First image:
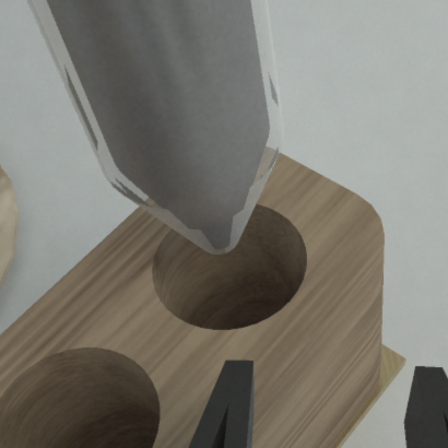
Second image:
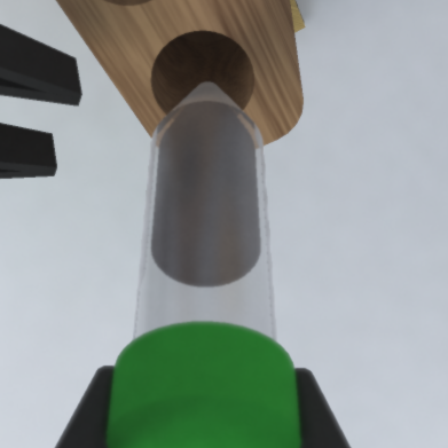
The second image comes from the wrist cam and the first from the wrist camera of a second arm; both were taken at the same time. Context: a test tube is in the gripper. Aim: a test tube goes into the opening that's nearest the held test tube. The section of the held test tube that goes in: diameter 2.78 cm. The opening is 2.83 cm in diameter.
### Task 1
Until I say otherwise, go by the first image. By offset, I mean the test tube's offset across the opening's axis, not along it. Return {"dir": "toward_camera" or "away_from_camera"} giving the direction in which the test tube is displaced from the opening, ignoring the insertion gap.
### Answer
{"dir": "away_from_camera"}
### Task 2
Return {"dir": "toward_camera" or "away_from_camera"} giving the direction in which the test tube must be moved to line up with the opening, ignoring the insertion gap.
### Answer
{"dir": "toward_camera"}
